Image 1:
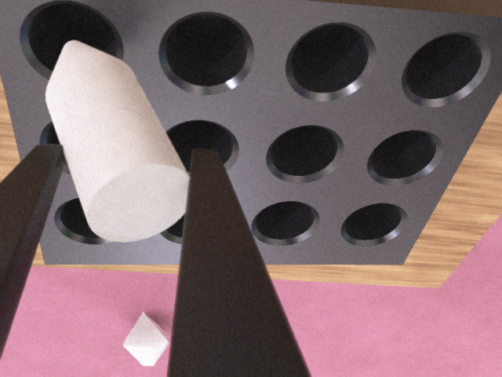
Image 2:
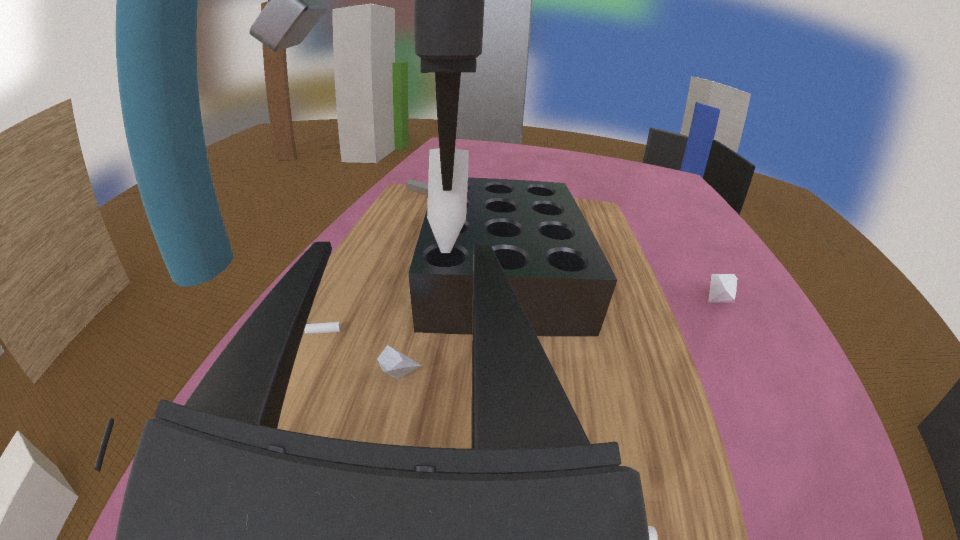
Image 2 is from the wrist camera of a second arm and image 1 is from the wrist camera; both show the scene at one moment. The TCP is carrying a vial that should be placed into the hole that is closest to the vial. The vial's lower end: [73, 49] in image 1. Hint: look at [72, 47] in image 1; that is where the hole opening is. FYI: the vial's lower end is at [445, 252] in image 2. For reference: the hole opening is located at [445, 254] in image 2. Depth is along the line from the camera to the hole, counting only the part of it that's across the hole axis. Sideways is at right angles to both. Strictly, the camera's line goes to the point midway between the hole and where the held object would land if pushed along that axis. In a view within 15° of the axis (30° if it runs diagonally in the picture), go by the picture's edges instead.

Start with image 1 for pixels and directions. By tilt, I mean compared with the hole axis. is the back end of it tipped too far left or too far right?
right
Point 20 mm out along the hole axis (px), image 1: [62, 87]
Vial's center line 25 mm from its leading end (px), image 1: [96, 100]
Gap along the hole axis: 1.2 mm
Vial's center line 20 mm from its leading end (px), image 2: [446, 220]
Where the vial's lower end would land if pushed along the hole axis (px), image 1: [74, 47]
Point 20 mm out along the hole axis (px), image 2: [445, 226]
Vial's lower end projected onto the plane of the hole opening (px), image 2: [445, 253]
